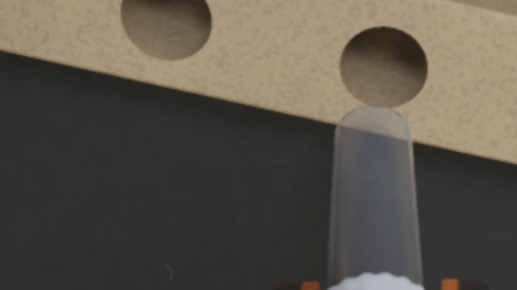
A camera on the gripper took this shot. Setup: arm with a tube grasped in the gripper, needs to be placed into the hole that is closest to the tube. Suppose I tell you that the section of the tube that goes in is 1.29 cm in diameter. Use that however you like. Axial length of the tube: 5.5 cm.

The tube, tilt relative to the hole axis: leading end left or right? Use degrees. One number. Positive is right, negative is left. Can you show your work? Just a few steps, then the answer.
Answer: Leading end at (373, 135)
30 mm back along its center line: (374, 243)
If it were straight, that would be at (358, 226)
The difference has a component of 18.9 px right
At about 7.09 px/mm, that's 18.9 / 7.09 = 2.7 mm
Its back end leans asin(2.7 / 30) = 5° that way, so its leading end points left
Answer: -5
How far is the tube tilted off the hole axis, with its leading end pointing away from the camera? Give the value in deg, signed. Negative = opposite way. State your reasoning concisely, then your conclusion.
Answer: If it were straight, the tube would be seen about 26° from end-on
It's seen about 31° from end-on
Its back end leans 31 - 26 = 5° away from the camera, so its leading end points toward the camera
Answer: -5
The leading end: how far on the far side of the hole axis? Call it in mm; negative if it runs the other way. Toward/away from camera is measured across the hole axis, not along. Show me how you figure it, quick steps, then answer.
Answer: Leading end at (373, 135), hole at (383, 68)
Gap along the axis ≈ 17.3 mm
Pushed straight in, it lands at (379, 95)
Its miss has a component of 27.7 px away from the camera
Scale that way ≈ 5.02 px/mm
Offset = 27.7 / 5.02 = 5.5 mm
Answer: 5.5
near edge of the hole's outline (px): (390, 26)
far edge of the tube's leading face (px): (368, 164)
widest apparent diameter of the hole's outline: 89 px
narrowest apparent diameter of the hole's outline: 81 px
